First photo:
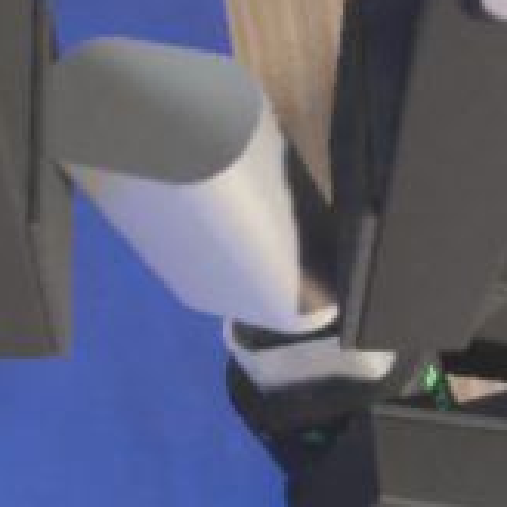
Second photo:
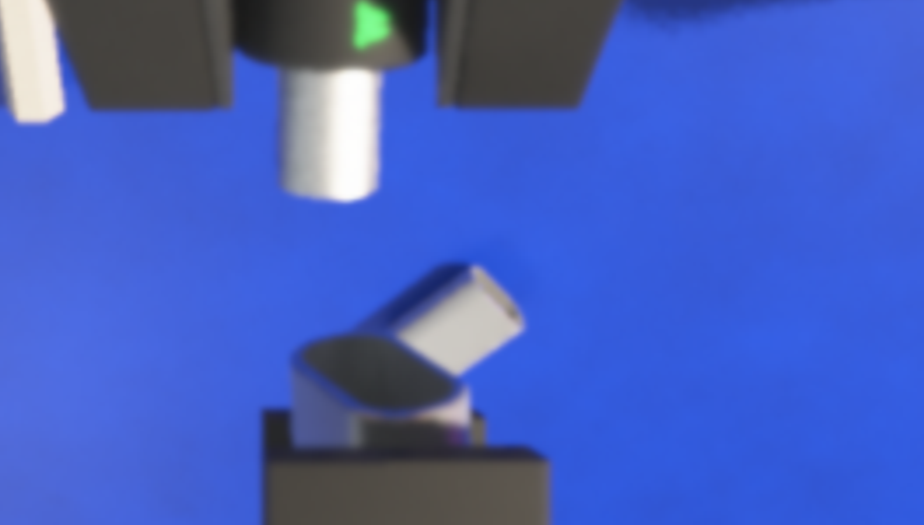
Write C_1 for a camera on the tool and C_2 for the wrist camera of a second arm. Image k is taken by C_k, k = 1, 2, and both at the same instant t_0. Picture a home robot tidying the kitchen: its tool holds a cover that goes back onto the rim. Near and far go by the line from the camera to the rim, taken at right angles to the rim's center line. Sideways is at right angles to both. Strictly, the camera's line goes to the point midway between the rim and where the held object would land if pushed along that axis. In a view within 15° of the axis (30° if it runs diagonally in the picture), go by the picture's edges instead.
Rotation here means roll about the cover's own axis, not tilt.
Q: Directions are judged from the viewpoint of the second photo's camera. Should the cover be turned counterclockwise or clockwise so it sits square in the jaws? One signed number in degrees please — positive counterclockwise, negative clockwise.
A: -24
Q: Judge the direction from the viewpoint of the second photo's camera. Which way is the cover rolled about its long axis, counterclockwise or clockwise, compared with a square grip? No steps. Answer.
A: counterclockwise
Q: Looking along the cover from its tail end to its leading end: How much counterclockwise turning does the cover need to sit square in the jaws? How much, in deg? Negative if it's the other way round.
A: +24
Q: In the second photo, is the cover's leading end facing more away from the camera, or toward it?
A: toward
